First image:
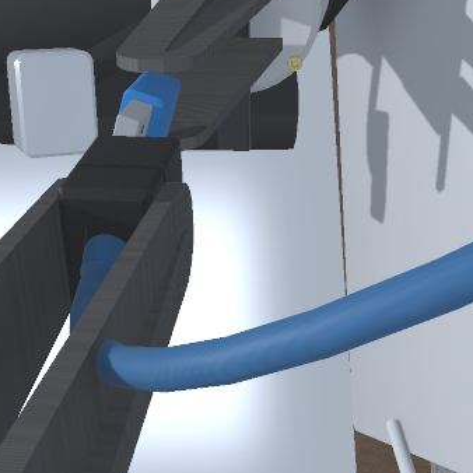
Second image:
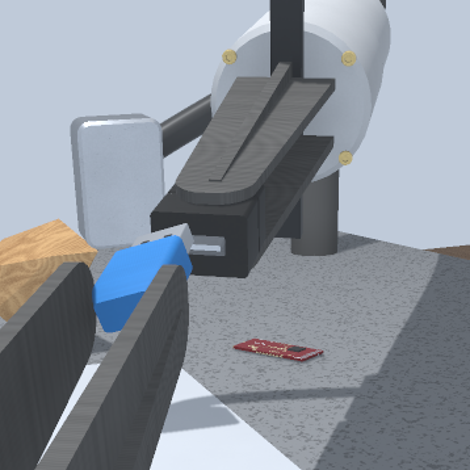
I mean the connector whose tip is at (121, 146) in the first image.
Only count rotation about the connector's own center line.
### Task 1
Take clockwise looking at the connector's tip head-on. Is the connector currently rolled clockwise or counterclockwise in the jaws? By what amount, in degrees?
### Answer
17° clockwise
